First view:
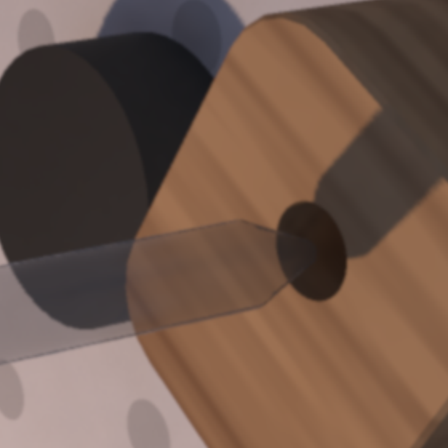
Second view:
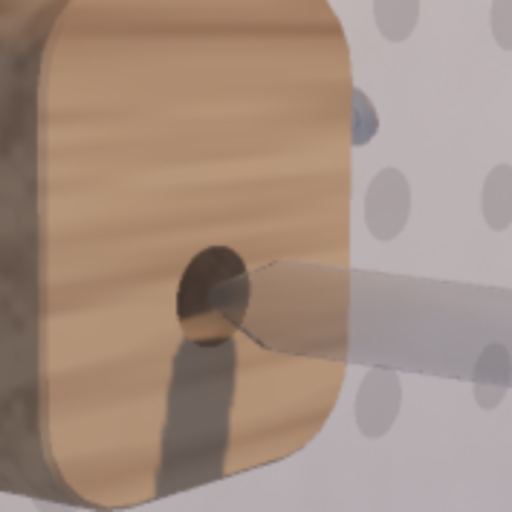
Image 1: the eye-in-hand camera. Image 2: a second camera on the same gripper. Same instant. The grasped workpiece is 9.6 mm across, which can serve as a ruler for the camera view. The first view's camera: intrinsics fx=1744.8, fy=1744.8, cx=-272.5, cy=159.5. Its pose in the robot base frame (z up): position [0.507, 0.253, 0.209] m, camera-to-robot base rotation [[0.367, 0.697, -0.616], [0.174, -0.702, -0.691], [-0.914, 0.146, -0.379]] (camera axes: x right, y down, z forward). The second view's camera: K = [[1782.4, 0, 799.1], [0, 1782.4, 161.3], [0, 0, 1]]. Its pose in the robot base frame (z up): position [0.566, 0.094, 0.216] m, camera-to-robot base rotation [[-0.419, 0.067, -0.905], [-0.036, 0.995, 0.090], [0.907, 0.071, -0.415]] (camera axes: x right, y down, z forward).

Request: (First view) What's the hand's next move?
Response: It's lined up and straight, so guide it straight in.

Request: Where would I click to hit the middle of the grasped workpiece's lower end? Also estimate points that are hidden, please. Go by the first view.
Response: [309, 251]

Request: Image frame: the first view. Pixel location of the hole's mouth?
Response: [310, 251]

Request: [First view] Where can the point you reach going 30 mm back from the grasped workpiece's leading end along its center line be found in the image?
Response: [75, 299]

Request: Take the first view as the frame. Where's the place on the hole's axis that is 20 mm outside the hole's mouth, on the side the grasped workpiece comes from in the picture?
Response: [157, 283]

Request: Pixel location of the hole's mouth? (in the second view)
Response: [214, 296]

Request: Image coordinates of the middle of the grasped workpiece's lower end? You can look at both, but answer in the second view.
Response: [215, 296]

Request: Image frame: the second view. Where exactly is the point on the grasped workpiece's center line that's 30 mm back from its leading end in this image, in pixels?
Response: [448, 328]

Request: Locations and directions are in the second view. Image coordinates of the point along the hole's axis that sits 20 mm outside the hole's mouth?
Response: [365, 316]

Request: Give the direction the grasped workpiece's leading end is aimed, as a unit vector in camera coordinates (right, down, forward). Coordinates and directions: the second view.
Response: [-0.91, -0.08, 0.41]

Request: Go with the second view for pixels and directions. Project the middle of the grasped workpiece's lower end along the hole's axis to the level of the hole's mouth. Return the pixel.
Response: [214, 296]

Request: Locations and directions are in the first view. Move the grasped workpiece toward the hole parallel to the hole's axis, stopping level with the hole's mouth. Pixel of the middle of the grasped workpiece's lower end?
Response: [310, 251]
